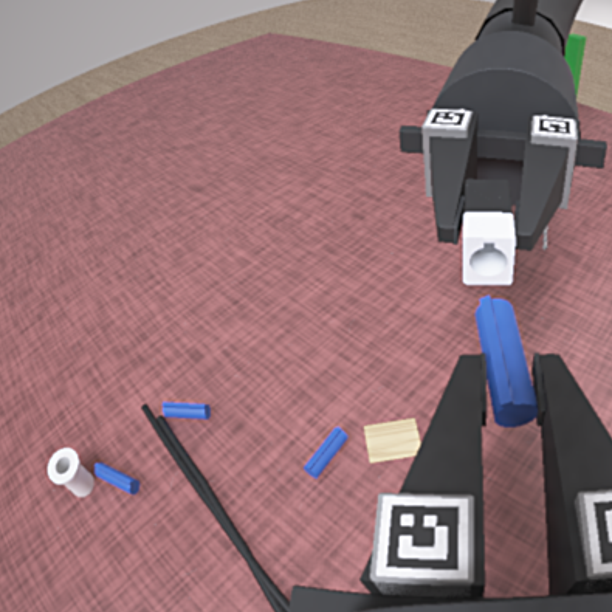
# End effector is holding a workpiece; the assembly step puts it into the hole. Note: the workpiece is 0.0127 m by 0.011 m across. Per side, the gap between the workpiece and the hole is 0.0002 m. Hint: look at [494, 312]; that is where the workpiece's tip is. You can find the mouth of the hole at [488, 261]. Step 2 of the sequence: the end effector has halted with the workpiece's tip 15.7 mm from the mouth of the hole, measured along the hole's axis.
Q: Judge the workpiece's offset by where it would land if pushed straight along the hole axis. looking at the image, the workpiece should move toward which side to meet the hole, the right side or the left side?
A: the left side

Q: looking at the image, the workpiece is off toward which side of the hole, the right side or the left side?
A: the right side

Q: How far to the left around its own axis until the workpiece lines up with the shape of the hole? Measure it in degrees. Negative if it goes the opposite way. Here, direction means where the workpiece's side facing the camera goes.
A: -24

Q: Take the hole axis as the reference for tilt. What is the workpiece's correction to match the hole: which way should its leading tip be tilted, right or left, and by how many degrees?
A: Right, 8 degrees

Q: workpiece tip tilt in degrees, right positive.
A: -8

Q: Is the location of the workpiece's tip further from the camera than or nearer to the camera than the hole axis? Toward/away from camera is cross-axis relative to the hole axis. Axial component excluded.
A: Further

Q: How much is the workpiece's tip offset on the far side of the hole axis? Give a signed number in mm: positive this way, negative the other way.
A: 5.4
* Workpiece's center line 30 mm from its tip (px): [513, 401]
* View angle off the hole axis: 41 degrees
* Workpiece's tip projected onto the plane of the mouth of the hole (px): [492, 275]
